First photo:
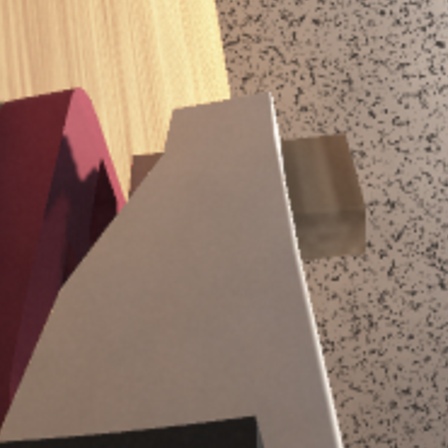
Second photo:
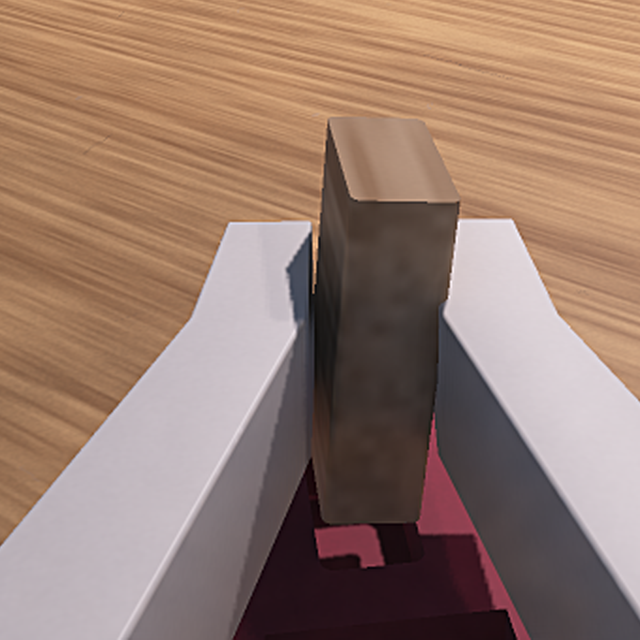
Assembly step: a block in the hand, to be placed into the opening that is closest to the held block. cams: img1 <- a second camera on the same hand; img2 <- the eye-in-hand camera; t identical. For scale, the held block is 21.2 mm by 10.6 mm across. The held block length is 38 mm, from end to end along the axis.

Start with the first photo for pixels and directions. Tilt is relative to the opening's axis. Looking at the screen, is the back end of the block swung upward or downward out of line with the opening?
downward

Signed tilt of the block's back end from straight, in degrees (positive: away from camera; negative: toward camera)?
+4°
